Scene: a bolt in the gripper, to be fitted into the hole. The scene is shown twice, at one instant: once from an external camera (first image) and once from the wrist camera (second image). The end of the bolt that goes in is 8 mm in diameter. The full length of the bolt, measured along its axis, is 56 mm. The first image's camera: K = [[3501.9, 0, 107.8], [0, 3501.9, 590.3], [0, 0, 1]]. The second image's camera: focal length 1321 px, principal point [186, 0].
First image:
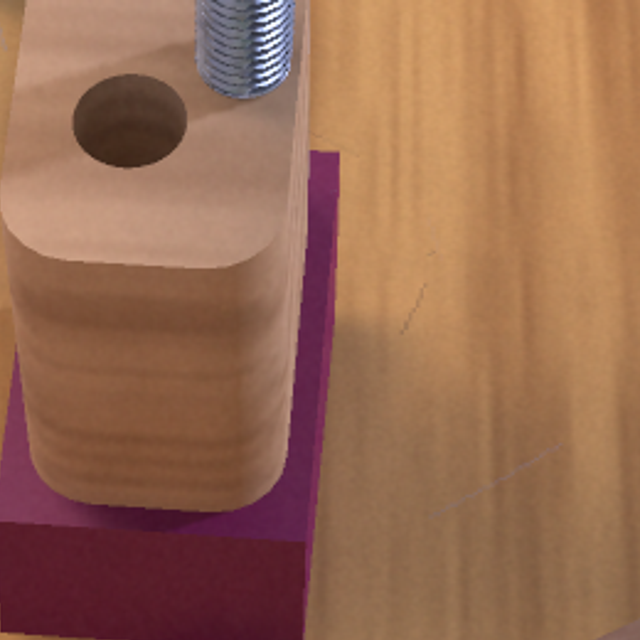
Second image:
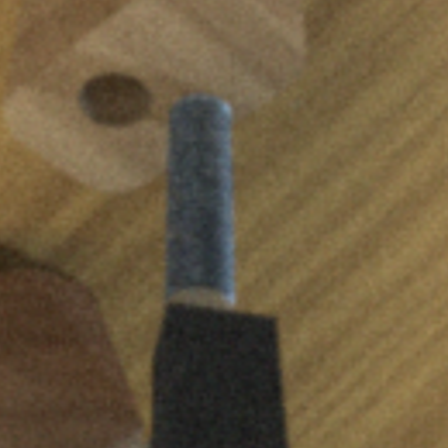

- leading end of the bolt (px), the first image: [243, 61]
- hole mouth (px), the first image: [129, 120]
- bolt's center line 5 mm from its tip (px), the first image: [244, 25]
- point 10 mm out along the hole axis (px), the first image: [124, 44]
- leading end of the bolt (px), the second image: [199, 113]
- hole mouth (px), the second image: [115, 100]
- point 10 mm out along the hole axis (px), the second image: [111, 158]
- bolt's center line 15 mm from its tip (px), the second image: [199, 207]
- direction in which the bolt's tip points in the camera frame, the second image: [0.01, -0.67, 0.74]
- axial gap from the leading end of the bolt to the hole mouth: 0.03 cm
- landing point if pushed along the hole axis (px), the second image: [199, 111]
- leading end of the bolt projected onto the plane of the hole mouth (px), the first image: [243, 64]
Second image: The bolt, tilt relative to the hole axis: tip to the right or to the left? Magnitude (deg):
0°
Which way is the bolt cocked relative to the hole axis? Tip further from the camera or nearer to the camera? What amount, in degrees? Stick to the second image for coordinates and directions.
3° nearer
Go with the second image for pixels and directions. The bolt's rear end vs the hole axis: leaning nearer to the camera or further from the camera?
further
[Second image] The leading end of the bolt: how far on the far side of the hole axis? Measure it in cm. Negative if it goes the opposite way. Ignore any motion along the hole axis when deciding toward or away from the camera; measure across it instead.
0.15
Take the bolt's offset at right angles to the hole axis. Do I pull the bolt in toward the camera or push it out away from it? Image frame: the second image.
Pull it in toward the camera, 1.5 mm.
